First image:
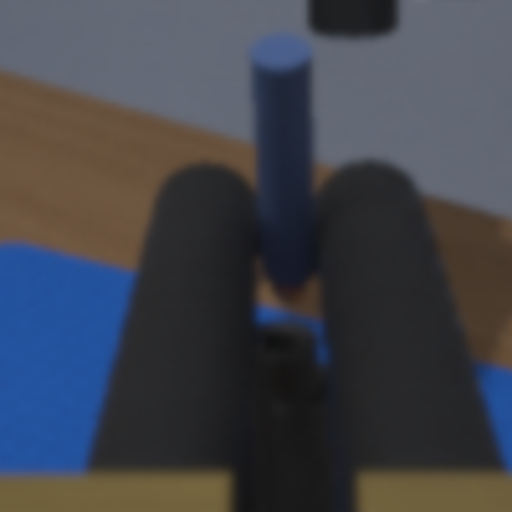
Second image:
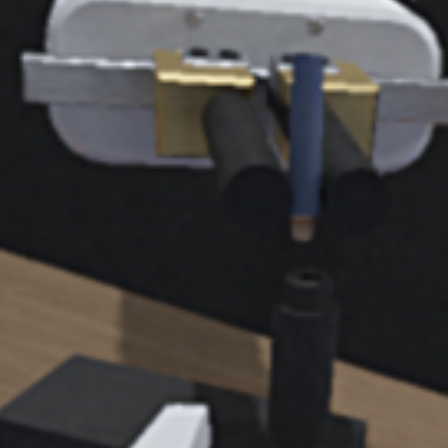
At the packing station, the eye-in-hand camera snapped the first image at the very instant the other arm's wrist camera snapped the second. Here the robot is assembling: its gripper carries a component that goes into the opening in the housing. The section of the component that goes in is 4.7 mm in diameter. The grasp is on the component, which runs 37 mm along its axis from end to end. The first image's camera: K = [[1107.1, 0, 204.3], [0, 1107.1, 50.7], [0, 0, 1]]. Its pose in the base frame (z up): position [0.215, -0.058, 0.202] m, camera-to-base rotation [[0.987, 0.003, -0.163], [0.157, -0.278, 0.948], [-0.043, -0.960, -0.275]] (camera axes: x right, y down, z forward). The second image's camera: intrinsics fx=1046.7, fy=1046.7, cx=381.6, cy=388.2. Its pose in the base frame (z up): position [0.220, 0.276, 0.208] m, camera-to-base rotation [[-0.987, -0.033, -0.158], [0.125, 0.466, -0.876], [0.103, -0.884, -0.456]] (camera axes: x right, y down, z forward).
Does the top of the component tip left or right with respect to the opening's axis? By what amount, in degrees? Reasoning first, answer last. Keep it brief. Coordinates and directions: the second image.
Tip at (302, 239)
30 mm back along its center line: (306, 91)
If it were straight, that would be at (312, 94)
The difference has a component of 6.5 px left
At about 5.01 px/mm, that's 6.5 / 5.01 = 1.3 mm
Its top leans asin(1.3 / 30) = 2° that way, so its tip points right
Answer: left, 2 degrees
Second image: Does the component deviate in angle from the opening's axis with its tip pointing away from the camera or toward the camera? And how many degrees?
toward, 17 degrees
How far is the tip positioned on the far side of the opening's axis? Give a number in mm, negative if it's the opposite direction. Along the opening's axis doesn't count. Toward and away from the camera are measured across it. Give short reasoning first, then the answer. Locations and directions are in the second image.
The second image: tip at (302, 239), opening at (308, 277)
The first image: tip at (290, 296), opening at (279, 340)
Let g be the gap along the axis, d the offset away from the second image's camera, and s the offset to the right in the second image
s ≈ -1.9 mm
In the second image it looks 7.8 mm out along the axis: 0.93 g + 0.37 d = 7.8
In the first image it looks 5.2 mm out along the axis: 0.86 g - 0.5 d + 0.1 s = 5.2
Solving: g = 7.5 mm, d = 2.2 mm
Answer: 2.2
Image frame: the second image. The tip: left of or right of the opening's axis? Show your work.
Tip at (302, 239), opening at (308, 277)
Gap along the axis ≈ 7.5 mm
Pushed straight in, it lands at (300, 273)
Its miss has a component of 9.1 px left
Scale that way ≈ 4.73 px/mm
Offset = 9.1 / 4.73 = 1.9 mm
Answer: left
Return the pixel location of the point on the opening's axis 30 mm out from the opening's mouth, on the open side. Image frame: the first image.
(273, 121)
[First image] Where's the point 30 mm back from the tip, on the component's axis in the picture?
(282, 104)
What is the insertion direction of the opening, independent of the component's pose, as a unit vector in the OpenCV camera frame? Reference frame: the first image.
[0.04, 0.96, 0.28]
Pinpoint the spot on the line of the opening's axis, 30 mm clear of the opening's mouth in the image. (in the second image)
(319, 136)
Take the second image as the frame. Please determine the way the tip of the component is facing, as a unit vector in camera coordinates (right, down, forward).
[-0.04, 0.98, 0.17]
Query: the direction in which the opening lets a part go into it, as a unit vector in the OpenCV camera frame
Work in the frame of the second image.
[-0.10, 0.88, 0.46]
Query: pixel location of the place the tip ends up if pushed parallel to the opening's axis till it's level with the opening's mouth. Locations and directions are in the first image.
(291, 349)
